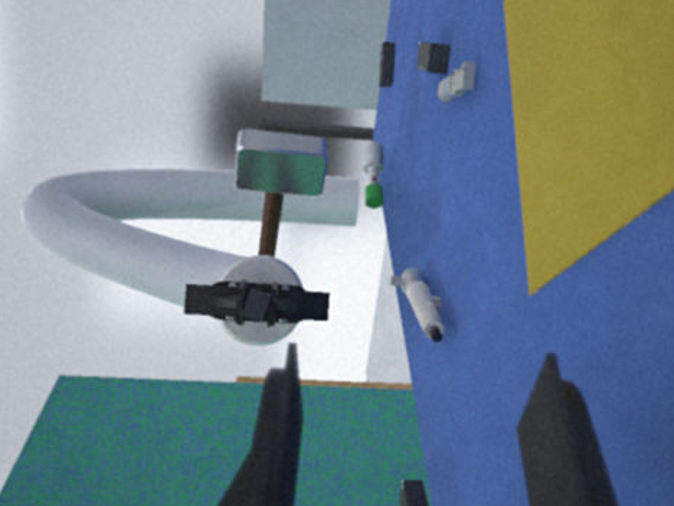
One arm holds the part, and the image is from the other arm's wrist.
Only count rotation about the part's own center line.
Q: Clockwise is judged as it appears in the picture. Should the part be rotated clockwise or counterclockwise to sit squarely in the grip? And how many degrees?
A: counterclockwise, 14 deg

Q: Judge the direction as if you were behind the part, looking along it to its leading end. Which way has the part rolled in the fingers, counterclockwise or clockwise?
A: counterclockwise

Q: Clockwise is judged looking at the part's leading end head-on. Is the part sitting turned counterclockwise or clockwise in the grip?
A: clockwise
